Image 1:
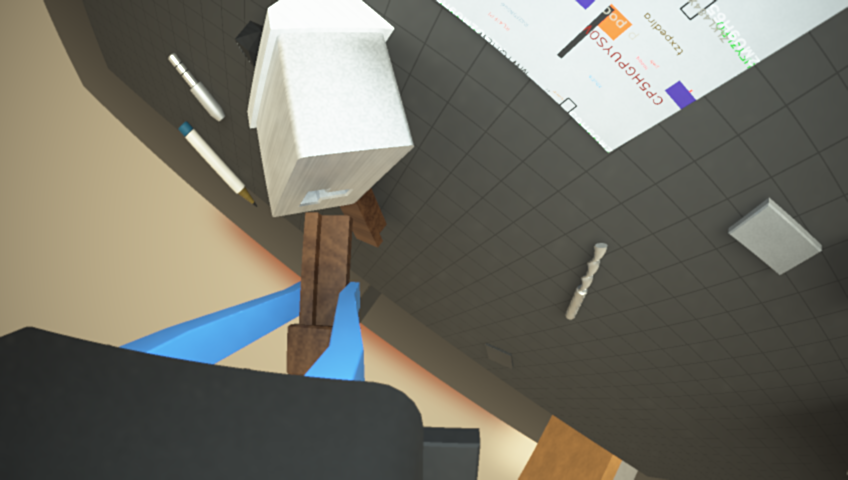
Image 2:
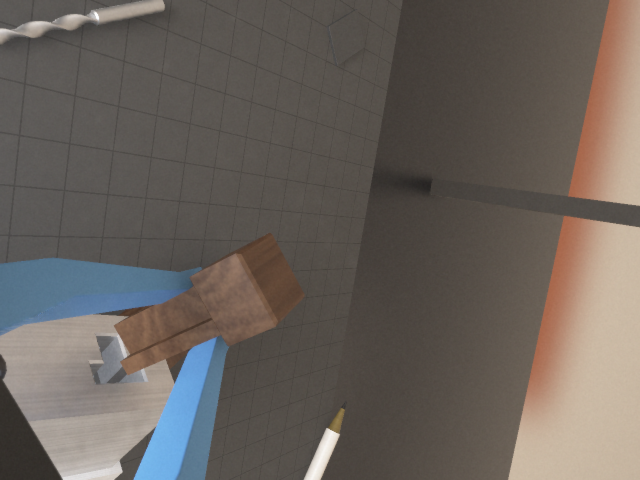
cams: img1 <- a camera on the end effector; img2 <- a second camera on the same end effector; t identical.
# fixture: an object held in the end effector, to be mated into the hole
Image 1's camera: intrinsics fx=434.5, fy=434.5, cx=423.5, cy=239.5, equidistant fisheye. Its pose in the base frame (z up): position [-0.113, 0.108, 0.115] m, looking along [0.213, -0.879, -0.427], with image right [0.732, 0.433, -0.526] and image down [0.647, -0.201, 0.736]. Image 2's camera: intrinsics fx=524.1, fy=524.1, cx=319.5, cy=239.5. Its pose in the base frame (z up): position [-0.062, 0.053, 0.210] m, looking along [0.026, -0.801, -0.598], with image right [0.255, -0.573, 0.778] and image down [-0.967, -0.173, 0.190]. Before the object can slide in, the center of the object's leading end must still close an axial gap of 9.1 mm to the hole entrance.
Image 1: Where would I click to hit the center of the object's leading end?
[331, 217]
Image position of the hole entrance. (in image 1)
[327, 195]
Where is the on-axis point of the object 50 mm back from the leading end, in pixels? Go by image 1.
[325, 336]
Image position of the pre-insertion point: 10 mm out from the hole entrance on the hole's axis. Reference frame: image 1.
[332, 218]
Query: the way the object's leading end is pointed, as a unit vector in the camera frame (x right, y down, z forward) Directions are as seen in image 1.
[0.03, -0.99, 0.15]
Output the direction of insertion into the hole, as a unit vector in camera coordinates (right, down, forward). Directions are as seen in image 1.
[-0.25, -0.96, 0.09]
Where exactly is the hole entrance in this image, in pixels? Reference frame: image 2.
[115, 357]
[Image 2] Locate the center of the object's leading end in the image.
[131, 342]
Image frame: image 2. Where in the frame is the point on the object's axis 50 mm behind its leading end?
[237, 293]
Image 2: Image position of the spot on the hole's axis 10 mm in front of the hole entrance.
[130, 341]
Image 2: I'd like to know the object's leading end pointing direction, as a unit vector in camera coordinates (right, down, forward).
[-0.82, 0.40, 0.40]
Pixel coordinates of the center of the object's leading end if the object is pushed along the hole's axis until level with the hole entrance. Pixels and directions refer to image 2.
[117, 357]
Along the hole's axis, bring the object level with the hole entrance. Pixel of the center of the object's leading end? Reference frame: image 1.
[326, 196]
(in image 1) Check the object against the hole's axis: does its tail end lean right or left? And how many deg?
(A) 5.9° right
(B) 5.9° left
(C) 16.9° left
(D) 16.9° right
C
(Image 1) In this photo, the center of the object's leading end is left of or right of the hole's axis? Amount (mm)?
Left, 0.3 mm
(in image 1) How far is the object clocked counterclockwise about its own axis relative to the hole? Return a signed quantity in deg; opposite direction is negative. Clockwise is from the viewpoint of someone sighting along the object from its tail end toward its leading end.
30.1
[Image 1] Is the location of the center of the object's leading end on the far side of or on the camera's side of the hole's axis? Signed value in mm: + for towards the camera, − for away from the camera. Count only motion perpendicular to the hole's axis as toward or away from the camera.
-1.1
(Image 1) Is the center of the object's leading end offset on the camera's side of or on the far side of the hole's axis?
Far side
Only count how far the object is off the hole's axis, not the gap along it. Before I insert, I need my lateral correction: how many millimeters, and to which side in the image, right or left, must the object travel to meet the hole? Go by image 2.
0.7 mm, left
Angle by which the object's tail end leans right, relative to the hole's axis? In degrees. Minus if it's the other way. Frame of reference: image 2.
15.5
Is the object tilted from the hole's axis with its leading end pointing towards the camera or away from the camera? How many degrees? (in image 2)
Away, 6.7°
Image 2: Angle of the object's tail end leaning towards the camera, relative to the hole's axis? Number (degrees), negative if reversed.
6.7
